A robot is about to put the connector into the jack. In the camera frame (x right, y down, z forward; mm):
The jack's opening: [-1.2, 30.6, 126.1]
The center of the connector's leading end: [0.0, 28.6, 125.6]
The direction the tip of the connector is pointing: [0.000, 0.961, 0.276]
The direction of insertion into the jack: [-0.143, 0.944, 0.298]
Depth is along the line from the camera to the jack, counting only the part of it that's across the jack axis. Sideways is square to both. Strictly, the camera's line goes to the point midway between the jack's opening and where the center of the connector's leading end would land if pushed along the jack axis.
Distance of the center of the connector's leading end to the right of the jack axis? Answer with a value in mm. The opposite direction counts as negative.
0.9

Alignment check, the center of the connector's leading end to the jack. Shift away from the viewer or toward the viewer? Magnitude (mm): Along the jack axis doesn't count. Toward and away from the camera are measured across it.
0.1 mm toward

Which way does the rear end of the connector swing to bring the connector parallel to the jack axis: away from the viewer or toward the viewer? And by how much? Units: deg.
1° toward

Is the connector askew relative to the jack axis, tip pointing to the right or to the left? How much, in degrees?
8° right
